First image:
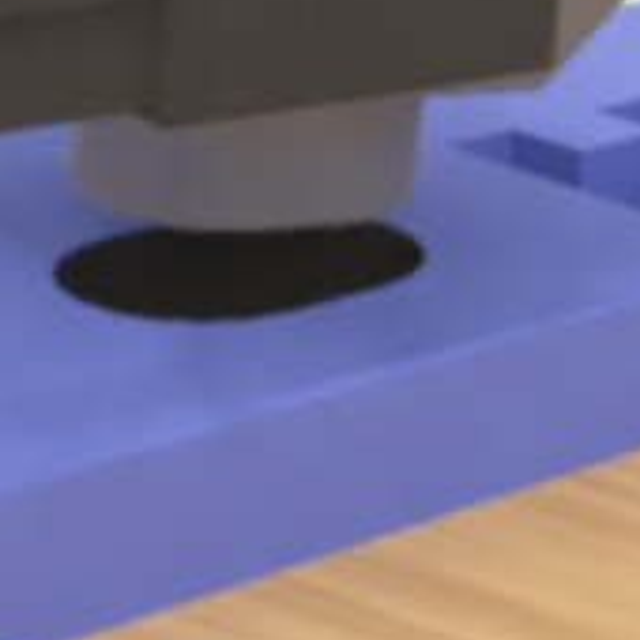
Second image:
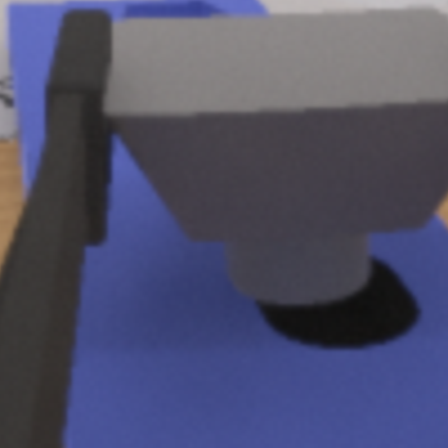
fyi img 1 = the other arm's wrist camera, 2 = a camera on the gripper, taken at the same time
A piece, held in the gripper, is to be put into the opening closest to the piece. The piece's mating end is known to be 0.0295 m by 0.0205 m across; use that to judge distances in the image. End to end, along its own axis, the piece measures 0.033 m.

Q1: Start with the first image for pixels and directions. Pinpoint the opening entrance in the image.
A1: [240, 261]
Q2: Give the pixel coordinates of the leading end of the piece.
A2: [239, 194]
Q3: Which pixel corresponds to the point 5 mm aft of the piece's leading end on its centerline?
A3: [245, 134]
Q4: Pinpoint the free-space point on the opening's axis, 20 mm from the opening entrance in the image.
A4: [245, 14]
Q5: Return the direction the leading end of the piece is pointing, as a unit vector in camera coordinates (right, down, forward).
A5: [-0.08, 0.94, 0.32]
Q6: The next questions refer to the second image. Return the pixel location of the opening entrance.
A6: [332, 295]
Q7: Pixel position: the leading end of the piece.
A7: [295, 266]
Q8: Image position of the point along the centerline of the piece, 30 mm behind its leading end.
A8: [294, 73]
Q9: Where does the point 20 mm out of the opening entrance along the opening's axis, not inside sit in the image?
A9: [337, 174]
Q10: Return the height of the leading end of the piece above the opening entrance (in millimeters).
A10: 3.7 mm
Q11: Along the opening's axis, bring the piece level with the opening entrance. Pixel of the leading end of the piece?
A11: [295, 287]
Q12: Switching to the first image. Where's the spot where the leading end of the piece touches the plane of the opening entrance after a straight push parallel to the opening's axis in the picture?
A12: [238, 237]
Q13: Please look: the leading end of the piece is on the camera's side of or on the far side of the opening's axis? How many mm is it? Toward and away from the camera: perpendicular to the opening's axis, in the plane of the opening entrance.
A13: Far side, 6.0 mm
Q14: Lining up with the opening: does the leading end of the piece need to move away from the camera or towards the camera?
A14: Towards
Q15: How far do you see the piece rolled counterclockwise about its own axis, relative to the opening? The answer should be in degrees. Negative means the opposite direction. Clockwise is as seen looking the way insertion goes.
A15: -8
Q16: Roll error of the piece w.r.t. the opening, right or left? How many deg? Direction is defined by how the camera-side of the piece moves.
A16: Left, 8°
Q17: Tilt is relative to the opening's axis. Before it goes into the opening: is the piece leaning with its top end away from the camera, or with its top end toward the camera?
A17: away
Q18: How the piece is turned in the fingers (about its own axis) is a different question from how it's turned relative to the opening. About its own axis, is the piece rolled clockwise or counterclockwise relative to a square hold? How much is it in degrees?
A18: 0°
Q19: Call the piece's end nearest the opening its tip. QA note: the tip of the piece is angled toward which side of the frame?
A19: Left
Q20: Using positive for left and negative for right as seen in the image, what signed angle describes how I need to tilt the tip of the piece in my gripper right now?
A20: -4°
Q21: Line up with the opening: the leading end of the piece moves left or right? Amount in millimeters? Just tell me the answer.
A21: Right, 0.2 mm
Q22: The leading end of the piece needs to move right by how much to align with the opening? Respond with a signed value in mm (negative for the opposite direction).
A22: 0.2
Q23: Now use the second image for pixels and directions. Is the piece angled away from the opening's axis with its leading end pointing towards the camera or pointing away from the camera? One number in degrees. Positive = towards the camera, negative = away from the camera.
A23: 5
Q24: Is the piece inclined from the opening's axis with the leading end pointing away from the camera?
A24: No
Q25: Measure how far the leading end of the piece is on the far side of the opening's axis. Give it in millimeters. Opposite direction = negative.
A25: 2.3
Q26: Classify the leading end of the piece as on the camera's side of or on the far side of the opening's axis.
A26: Far side
